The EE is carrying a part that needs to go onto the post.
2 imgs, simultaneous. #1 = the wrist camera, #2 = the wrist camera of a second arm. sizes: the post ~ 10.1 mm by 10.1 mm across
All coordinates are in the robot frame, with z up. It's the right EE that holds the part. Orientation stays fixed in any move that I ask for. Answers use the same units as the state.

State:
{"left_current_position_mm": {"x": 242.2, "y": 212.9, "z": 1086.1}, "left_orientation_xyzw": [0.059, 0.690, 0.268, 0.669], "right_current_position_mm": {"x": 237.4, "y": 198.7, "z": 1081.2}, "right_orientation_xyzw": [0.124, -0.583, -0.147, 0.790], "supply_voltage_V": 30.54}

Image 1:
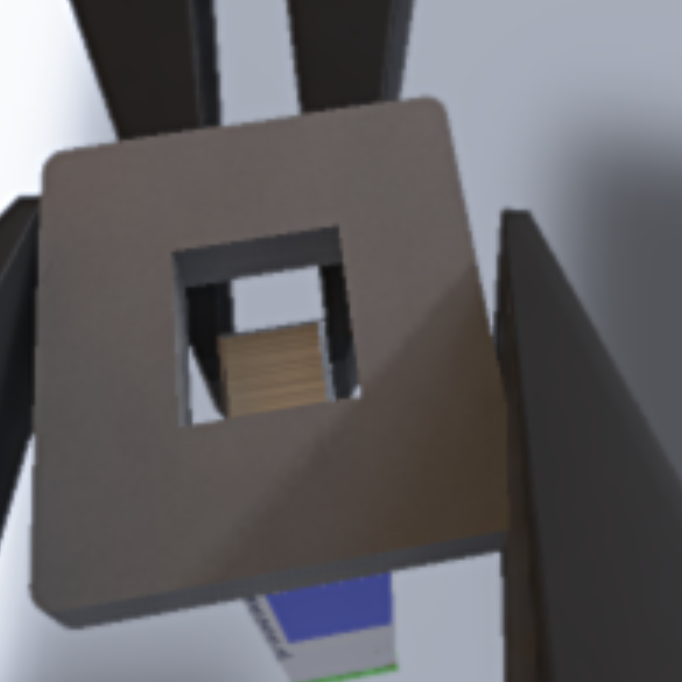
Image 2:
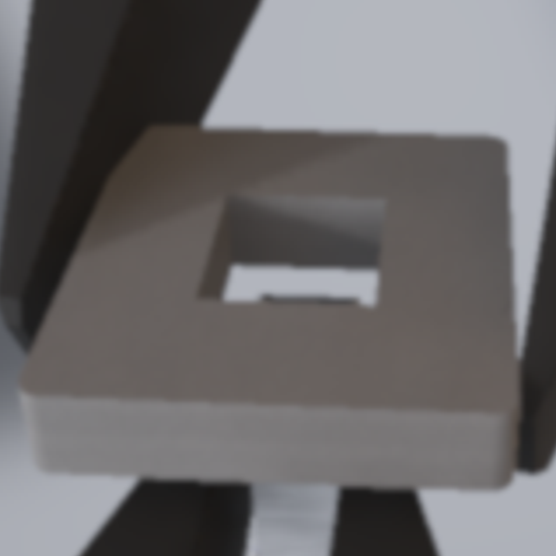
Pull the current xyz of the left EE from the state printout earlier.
{"x": 242.2, "y": 212.9, "z": 1086.1}

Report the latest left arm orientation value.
[0.059, 0.690, 0.268, 0.669]
